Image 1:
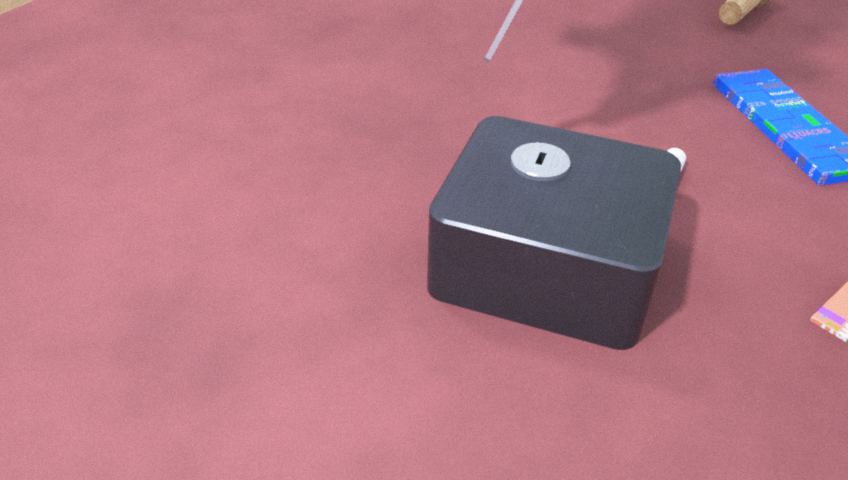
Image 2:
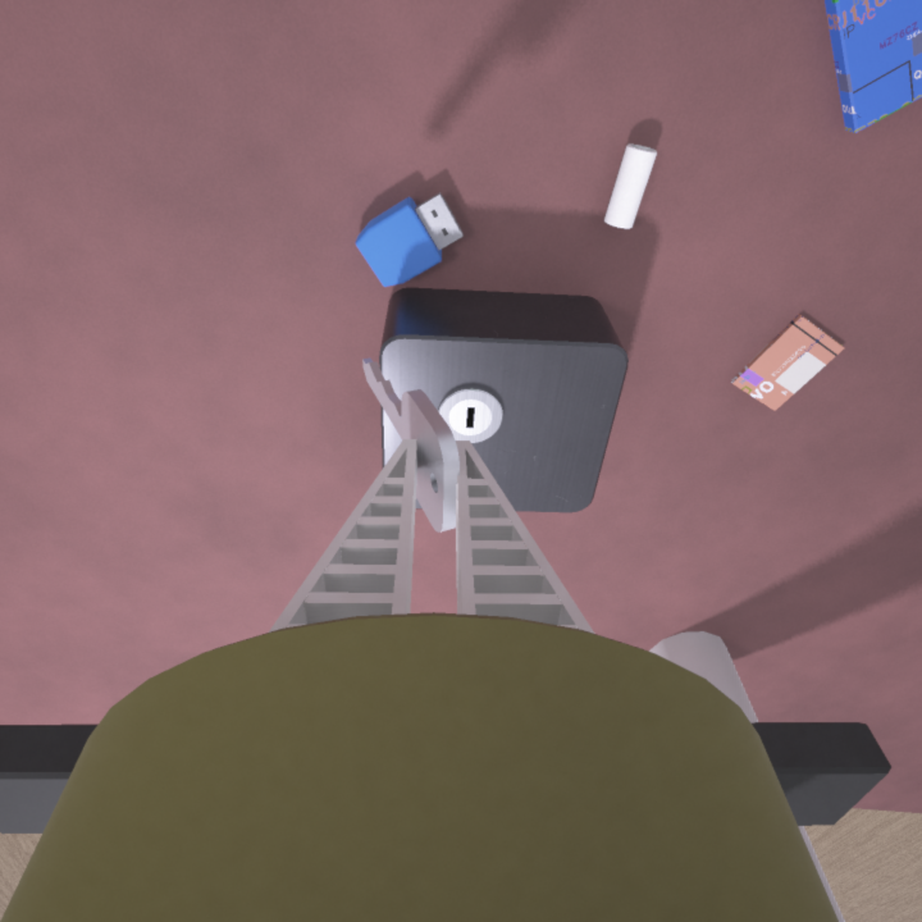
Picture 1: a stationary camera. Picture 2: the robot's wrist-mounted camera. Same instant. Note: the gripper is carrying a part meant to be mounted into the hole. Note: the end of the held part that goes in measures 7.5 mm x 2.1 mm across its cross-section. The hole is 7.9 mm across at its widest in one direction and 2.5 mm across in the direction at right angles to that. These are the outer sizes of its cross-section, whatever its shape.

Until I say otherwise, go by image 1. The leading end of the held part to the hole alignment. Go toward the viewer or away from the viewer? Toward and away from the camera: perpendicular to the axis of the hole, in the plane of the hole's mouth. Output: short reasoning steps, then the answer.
Image 1: leading end at (486, 60), hole at (540, 158)
Image 2: leading end at (366, 362), hole at (470, 417)
Let g be the gap along the axis, d the offset away from image 1's camera, and s the offset to the right in image 1
s ≈ -23.0 mm
In image 1 it looks 33.2 mm out along the axis: 0.83 g + 0.56 d + 0.03 s = 33.2
In image 2 it looks -16.1 mm out along the axis: 0.56 g - 0.83 d - 0.07 s = -16.1
Solving: g = 18.2 mm, d = 33.6 mm
So: toward
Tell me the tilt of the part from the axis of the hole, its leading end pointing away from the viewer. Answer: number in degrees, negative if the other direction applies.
3
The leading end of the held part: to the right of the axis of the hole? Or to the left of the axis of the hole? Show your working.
Leading end at (486, 60), hole at (540, 158)
Gap along the axis ≈ 18.1 mm
Pushed straight in, it lands at (483, 103)
Its miss has a component of 62.8 px to the left
Scale that way ≈ 2.73 px/mm
Offset = 62.8 / 2.73 = 23.0 mm
So: left
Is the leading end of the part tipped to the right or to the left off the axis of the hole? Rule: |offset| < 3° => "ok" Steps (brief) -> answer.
Leading end at (486, 60)
20 mm back along its center line: (511, 15)
If it were straight, that would be at (490, 9)
The difference has a component of 20.9 px to the right
At about 2.84 px/mm, that's 20.9 / 2.84 = 7.4 mm
Its back end leans asin(7.4 / 20) = 22° that way, so its leading end points to the left
So: left
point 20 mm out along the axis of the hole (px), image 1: (547, 108)
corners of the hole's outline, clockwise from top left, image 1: (540, 151), (546, 153), (541, 165), (534, 163)
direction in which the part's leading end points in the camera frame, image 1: [-0.38, 0.63, 0.68]
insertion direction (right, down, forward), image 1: [-0.02, 0.75, 0.66]
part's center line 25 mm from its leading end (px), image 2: (397, 410)
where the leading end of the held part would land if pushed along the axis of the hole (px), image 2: (373, 331)
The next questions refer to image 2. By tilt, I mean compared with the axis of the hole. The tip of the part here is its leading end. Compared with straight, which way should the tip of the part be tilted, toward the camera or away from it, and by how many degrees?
Toward the camera, 2°
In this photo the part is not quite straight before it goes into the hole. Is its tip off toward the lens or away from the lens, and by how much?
Away from the lens, 2°
